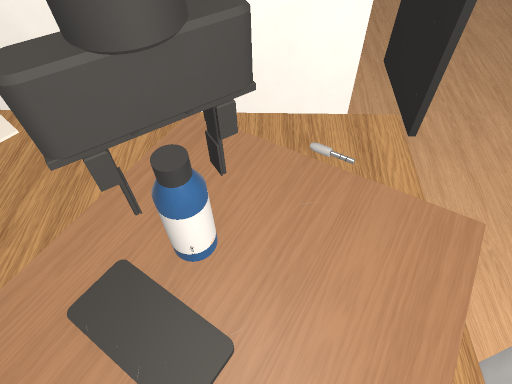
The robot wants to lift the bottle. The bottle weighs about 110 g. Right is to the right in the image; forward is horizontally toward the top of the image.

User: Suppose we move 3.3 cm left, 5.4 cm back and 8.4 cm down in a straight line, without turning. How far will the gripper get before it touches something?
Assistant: About 1.8 cm
